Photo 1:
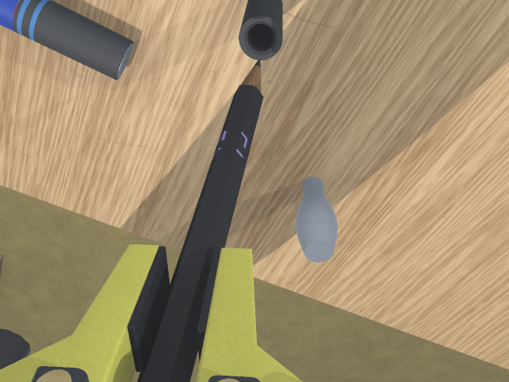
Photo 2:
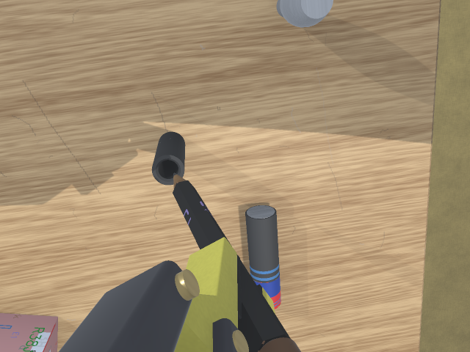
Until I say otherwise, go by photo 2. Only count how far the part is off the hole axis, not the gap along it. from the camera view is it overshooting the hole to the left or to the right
to the right
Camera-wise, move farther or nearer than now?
Farther
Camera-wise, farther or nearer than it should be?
Nearer
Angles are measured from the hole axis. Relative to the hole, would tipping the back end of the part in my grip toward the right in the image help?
No
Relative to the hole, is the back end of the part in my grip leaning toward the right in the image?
Yes
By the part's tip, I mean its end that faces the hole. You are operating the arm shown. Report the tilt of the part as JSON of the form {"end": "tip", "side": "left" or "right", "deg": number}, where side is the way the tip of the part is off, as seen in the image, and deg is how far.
{"end": "tip", "side": "left", "deg": 12.3}
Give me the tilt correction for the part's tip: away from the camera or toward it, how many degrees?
Toward the camera, 2.2°
